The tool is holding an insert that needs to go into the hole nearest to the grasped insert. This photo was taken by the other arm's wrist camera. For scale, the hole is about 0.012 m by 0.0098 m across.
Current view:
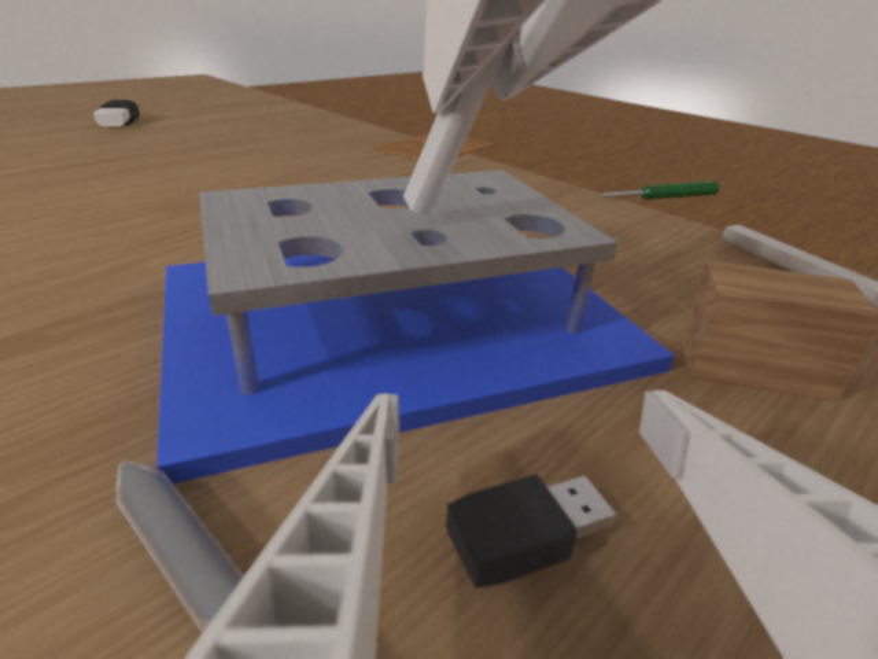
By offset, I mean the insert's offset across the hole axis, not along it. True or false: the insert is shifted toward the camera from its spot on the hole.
False
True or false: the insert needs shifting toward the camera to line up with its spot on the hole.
True
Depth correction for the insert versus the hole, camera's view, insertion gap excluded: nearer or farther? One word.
nearer
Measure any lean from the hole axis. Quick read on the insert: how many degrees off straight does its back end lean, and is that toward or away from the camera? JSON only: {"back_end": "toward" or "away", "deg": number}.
{"back_end": "toward", "deg": 4}
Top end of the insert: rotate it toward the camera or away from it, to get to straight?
Away
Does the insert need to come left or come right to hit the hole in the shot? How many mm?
Right, 3.7 mm
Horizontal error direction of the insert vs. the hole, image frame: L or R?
L
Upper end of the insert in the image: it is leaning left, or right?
right
